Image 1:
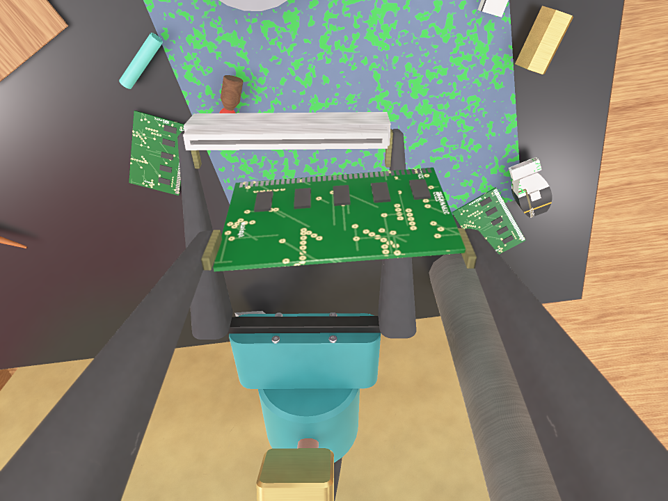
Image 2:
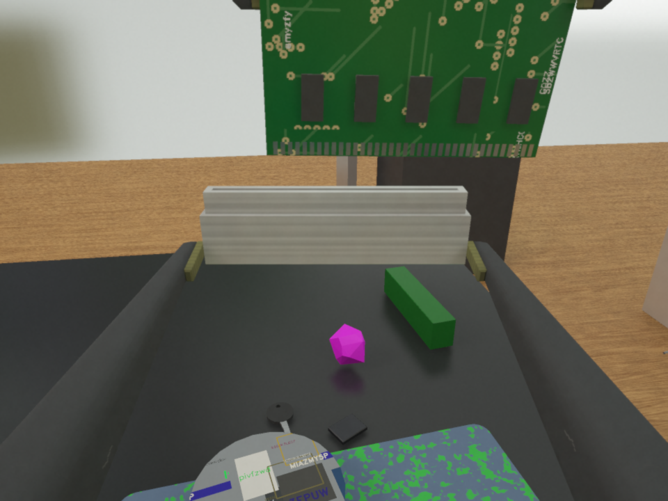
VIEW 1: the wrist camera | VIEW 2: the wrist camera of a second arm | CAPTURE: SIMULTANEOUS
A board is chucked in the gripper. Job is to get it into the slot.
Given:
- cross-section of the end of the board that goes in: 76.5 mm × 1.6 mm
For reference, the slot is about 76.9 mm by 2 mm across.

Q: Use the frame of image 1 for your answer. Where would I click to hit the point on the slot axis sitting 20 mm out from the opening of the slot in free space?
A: (281, 160)
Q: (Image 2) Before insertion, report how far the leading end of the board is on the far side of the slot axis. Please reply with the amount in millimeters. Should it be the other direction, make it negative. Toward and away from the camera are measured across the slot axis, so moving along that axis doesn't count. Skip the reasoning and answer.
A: -8.2
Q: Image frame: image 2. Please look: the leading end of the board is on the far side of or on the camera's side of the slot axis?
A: camera's side
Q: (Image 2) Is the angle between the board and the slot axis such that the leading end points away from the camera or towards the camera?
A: away
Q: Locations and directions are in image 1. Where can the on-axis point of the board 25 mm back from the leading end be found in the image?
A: (336, 212)
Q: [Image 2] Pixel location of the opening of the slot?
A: (335, 189)
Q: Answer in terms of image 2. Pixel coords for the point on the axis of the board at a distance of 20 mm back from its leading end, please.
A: (411, 82)
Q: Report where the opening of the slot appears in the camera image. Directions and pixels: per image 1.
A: (286, 141)
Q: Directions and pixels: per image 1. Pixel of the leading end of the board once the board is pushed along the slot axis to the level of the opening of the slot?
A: (334, 163)
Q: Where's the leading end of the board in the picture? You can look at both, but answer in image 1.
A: (334, 176)
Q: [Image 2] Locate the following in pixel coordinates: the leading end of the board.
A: (403, 155)
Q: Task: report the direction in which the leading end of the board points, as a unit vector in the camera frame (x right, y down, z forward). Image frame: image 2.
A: [-0.03, 0.86, 0.52]
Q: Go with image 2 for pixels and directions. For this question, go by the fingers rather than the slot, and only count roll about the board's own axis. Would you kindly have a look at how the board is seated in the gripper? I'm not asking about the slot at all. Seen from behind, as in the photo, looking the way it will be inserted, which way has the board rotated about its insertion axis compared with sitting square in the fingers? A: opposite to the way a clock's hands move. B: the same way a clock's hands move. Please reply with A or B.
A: A
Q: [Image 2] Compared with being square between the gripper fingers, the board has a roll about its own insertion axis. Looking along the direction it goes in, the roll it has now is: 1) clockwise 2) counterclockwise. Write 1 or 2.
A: 2
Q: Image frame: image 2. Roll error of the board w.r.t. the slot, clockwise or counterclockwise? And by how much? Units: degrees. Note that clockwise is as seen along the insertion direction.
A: 4° counterclockwise
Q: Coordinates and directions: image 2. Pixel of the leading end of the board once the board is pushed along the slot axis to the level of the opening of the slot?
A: (400, 199)
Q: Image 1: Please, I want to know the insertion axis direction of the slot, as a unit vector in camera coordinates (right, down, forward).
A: [0.00, -0.53, 0.85]
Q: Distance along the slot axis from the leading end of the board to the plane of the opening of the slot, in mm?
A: 12.8 mm
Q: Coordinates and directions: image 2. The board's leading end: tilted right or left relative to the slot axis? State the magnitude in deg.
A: 2° left
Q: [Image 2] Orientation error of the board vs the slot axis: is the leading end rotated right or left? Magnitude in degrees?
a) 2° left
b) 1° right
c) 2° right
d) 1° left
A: a
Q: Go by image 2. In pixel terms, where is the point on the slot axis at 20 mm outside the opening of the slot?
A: (335, 124)
